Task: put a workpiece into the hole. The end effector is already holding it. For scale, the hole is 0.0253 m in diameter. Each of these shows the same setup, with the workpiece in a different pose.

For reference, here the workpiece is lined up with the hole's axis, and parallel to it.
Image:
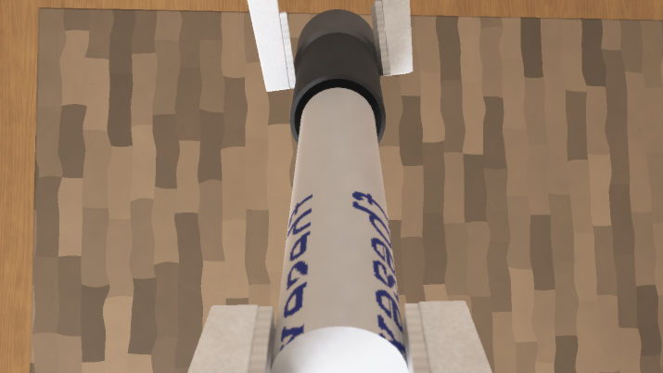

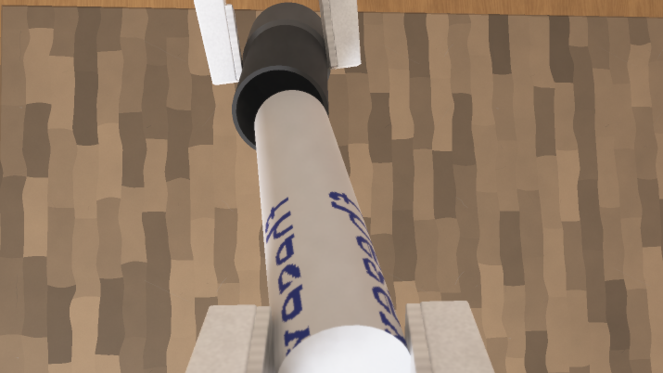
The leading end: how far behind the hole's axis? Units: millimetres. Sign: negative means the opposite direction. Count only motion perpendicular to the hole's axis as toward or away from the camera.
+3
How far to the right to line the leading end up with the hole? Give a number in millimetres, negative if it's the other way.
-4
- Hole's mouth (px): [280, 113]
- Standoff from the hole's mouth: 2 mm

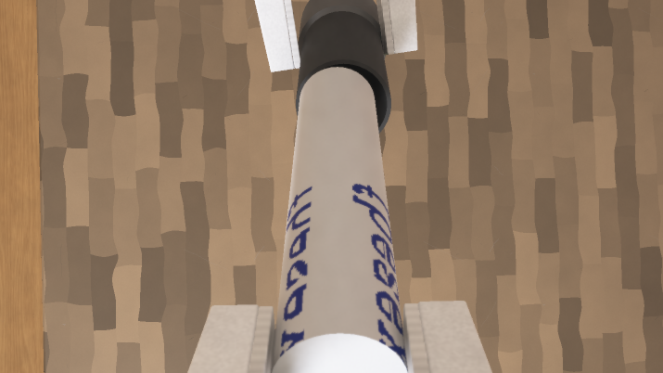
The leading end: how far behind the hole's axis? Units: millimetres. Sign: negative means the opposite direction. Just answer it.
-3
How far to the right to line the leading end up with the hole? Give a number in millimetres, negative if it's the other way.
+2
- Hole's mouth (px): [343, 105]
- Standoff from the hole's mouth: 5 mm
